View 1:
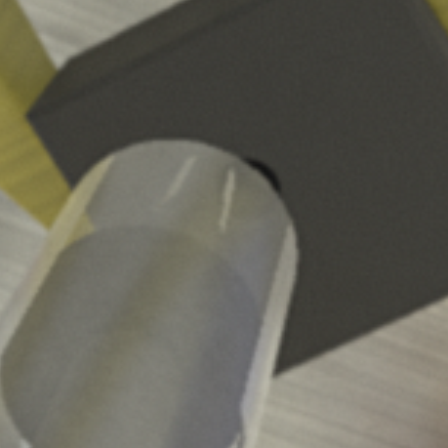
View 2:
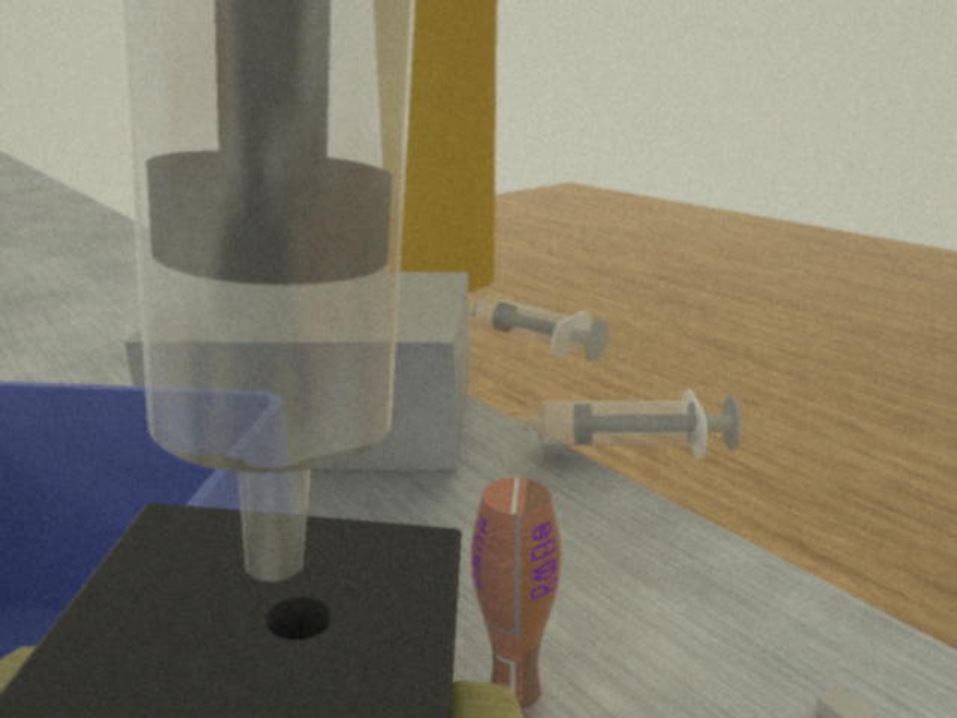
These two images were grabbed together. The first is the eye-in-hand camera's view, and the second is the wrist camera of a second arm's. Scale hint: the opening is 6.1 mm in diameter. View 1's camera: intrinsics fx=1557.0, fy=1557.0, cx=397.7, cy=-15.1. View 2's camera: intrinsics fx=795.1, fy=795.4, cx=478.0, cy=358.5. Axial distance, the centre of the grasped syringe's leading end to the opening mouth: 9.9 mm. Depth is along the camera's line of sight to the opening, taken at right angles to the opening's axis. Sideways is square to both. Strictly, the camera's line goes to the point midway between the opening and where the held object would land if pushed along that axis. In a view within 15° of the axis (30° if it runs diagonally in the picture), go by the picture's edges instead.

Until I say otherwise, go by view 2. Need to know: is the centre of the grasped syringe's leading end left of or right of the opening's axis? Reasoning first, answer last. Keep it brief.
Tip at (274, 564), opening at (299, 617)
Gap along the axis ≈ 9.9 mm
Pushed straight in, it lands at (274, 659)
Its miss has a component of 24.4 px left
Scale that way ≈ 11.37 px/mm
Offset = 24.4 / 11.37 = 2.1 mm
Final answer: left

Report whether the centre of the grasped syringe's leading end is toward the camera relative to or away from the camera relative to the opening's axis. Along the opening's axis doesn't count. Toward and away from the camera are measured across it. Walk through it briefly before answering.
View 2: tip at (274, 564), opening at (299, 617)
View 1: tip at (207, 178), opening at (247, 189)
Let g be the gap along the axis, d the offset away from view 2's camera, and s the offset to the right in view 2
s ≈ -2.1 mm
In view 2 it looks 4.4 mm out along the axis: 0.78 g + 0.63 d + 0.01 s = 4.4
In view 1 it looks -3.5 mm across the axis (right is positive): 0.87 d - 0.5 s = -3.5
Solving: g = 9.9 mm, d = -5.2 mm
Final answer: toward
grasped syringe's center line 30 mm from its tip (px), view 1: (132, 362)
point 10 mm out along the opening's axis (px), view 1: (231, 238)
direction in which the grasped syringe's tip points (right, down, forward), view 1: [0.05, -0.28, 0.96]
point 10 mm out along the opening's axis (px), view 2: (300, 526)
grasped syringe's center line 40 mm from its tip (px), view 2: (273, 48)
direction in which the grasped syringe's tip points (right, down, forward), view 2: [-0.09, 0.93, 0.36]
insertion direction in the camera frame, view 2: [-0.09, 0.93, 0.35]
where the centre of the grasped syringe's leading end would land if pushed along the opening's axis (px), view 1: (225, 134)

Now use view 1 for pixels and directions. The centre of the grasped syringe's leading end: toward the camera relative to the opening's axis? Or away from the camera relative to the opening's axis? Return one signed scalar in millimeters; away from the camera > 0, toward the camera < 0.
-4.4

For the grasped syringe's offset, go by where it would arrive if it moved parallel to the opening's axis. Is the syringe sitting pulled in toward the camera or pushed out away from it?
Pulled in toward the camera, 4.4 mm.
